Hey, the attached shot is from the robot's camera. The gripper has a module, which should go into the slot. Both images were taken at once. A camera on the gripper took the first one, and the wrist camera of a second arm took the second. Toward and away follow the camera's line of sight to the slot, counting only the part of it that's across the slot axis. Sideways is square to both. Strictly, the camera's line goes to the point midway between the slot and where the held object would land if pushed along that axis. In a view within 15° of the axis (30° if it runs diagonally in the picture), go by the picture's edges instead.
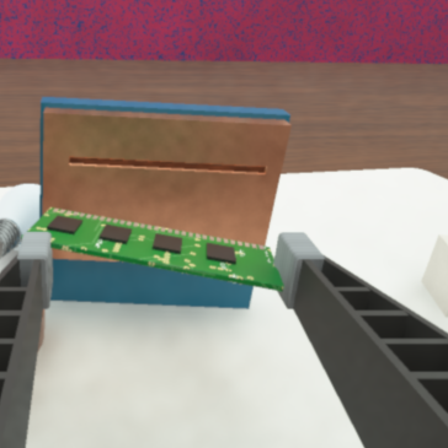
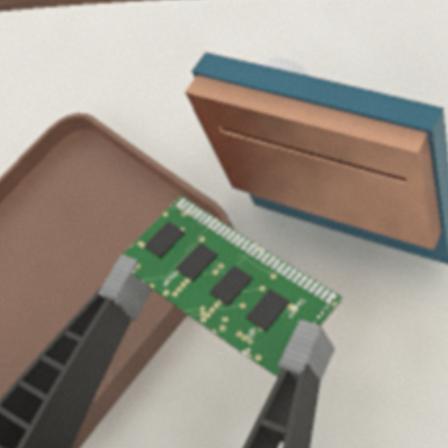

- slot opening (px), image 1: (168, 165)
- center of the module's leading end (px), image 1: (157, 229)
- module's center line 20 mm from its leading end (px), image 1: (151, 250)
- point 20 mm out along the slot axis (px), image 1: (176, 186)
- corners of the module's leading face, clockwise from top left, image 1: (54, 207), (265, 245), (264, 251), (54, 213)
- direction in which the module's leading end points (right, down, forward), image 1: [0.18, -0.33, 0.93]
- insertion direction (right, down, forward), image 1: [0.00, -0.46, 0.89]
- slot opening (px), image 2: (307, 153)
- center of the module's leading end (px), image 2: (256, 244)
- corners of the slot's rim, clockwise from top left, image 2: (221, 127), (403, 177), (403, 182), (223, 132)
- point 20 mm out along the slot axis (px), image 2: (277, 206)
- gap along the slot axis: 29.4 mm
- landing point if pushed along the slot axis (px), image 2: (299, 168)
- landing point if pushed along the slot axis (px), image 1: (148, 192)
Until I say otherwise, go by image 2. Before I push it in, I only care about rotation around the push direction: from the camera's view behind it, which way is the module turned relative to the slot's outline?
Clockwise
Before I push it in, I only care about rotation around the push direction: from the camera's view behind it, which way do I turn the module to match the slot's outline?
Counterclockwise
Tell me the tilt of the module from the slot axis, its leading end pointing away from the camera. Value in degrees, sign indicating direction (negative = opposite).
1.2
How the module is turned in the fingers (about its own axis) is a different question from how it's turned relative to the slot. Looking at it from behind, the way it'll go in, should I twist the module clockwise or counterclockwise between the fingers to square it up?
counterclockwise
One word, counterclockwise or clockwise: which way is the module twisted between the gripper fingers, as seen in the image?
clockwise
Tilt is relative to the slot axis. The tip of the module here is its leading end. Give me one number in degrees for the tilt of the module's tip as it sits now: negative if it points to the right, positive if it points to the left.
-13.1°
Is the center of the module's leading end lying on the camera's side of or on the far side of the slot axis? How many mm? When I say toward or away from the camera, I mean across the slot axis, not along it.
11.4 mm to the far side
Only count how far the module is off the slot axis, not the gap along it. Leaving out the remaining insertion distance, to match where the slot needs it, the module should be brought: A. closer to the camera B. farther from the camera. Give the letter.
A
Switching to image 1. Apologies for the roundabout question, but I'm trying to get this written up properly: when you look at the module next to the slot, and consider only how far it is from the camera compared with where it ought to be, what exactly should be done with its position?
Move it closer to the camera
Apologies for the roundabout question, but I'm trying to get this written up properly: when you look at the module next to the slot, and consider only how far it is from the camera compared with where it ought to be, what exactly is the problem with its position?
It's too far from the camera
